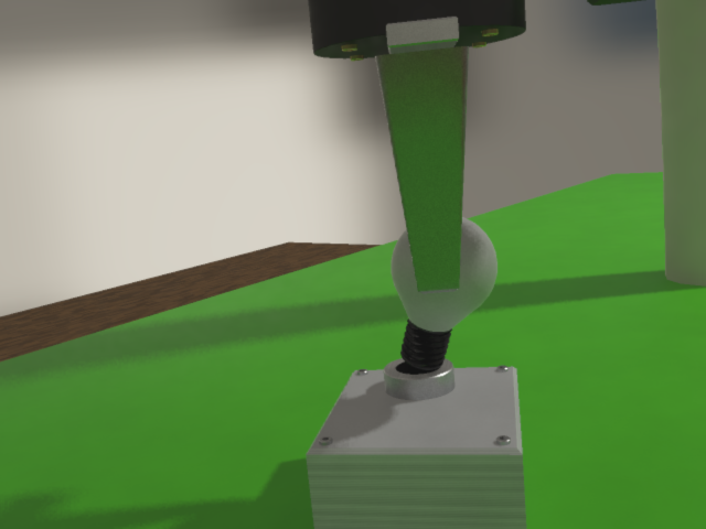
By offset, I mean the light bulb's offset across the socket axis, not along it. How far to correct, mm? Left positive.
1.6 mm
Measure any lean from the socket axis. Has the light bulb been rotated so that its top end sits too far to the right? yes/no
yes
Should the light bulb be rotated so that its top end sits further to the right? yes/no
no
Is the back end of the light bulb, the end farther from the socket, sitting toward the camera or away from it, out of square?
Toward the camera
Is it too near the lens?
Yes
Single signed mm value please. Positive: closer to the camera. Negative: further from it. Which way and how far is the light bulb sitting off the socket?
3.0
